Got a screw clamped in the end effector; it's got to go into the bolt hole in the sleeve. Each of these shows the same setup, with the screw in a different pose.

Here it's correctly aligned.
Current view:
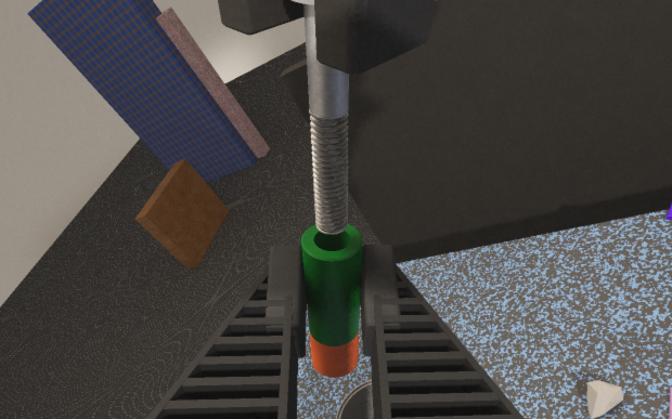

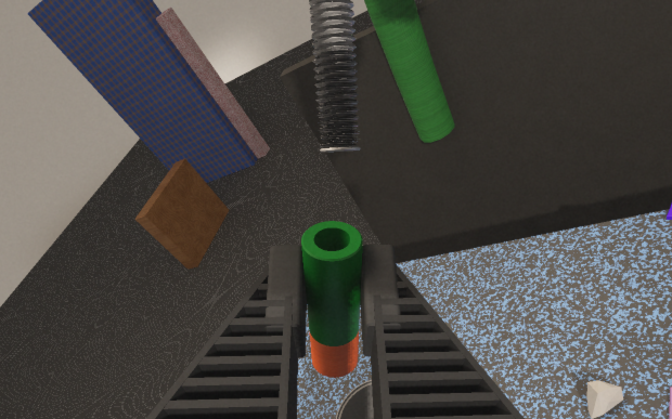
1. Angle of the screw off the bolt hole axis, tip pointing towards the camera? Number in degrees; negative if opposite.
+30
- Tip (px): (340, 151)
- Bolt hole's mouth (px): (332, 239)
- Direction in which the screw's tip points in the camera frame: [0.05, 0.94, 0.34]

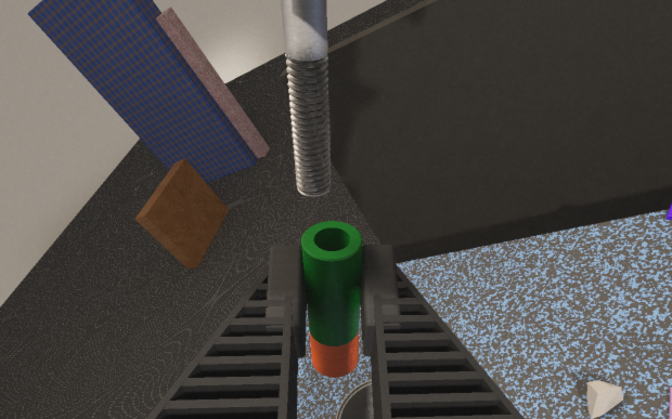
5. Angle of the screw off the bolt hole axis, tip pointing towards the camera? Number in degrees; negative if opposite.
0
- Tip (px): (314, 188)
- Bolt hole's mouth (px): (332, 239)
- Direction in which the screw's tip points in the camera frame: [-0.03, 0.64, 0.77]

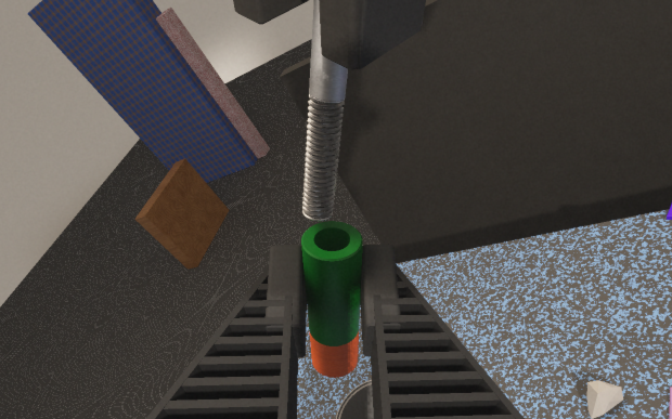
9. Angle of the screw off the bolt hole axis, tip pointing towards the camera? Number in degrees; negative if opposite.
+6
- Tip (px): (317, 213)
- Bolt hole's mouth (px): (332, 239)
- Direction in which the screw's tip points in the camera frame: [-0.13, 0.72, 0.69]

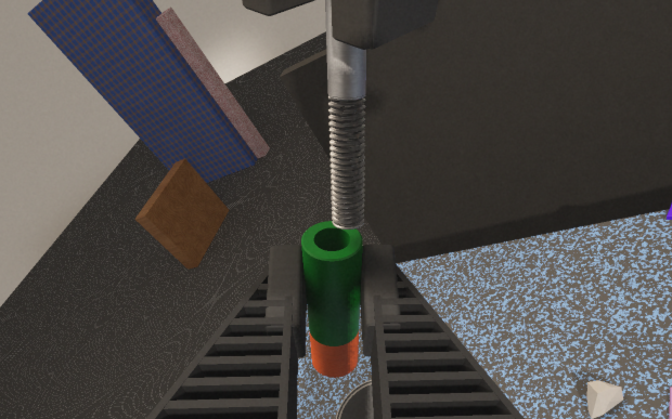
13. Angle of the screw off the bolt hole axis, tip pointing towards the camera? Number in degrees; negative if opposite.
+12
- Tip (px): (348, 222)
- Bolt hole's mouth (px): (332, 239)
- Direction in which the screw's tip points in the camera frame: [-0.01, 0.78, 0.62]

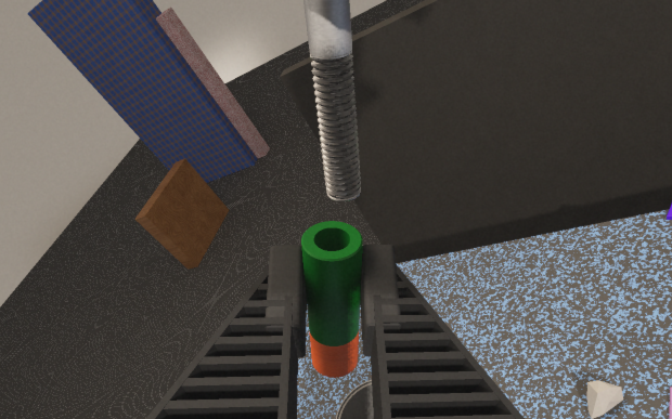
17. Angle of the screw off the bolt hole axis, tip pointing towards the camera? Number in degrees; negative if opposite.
+3
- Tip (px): (344, 192)
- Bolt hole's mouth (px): (332, 239)
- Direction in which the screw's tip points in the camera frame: [0.06, 0.68, 0.73]

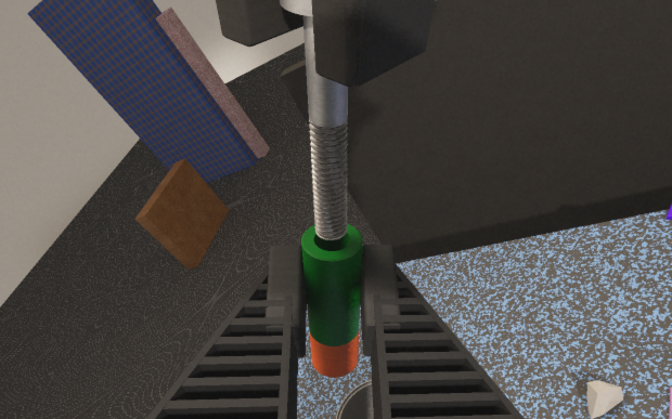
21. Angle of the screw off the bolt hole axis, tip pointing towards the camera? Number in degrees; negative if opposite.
0
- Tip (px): (331, 231)
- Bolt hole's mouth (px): (332, 239)
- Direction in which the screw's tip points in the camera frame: [-0.03, 0.64, 0.77]

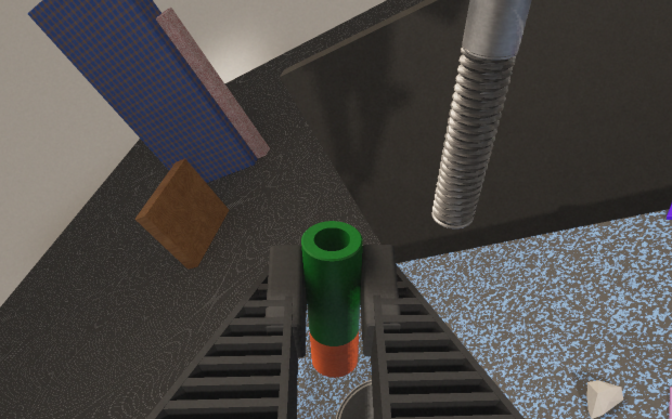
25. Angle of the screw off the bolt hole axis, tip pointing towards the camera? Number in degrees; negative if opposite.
0
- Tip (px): (452, 216)
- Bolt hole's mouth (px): (332, 239)
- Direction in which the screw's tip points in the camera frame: [-0.03, 0.64, 0.77]
